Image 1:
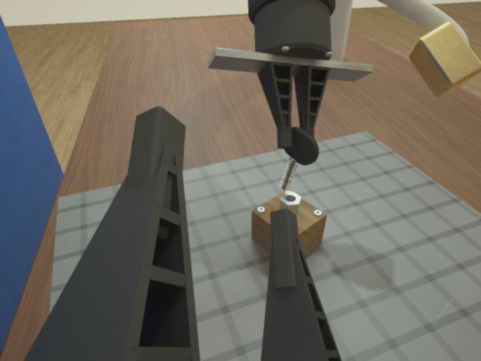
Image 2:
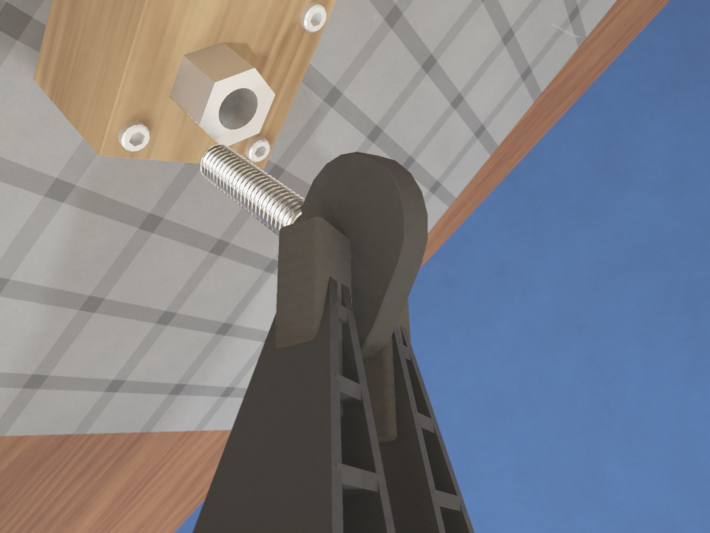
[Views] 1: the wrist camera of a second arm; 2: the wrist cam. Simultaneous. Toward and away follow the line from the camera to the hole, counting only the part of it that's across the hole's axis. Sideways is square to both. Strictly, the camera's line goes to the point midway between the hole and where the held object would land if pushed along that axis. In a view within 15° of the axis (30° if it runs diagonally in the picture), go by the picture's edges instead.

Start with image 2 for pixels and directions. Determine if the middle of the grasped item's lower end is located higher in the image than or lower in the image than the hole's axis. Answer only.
Lower

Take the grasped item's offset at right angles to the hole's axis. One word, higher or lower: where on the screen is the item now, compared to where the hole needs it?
lower

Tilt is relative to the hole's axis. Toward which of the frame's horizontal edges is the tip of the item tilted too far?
Toward the bottom edge

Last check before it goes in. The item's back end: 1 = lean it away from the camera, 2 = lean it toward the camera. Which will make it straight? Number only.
1

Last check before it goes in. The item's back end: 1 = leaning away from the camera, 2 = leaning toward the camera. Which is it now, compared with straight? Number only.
2
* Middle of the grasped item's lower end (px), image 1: [284, 187]
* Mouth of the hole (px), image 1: [290, 198]
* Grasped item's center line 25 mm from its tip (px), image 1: [292, 164]
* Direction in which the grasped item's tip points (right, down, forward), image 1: [-0.20, 0.75, 0.63]
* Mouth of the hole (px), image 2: [238, 109]
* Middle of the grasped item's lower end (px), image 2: [217, 162]
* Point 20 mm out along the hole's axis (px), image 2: [298, 162]
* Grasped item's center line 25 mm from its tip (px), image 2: [286, 213]
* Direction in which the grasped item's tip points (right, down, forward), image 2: [-0.62, -0.45, 0.64]
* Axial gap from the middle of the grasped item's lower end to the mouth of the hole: 3.1 mm
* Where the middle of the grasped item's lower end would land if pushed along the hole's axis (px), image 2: [208, 154]
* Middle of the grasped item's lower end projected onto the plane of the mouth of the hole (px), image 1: [283, 190]

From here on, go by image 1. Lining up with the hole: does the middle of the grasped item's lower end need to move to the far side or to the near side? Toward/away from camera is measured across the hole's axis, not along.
Near side

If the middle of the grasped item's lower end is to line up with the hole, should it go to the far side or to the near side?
Near side
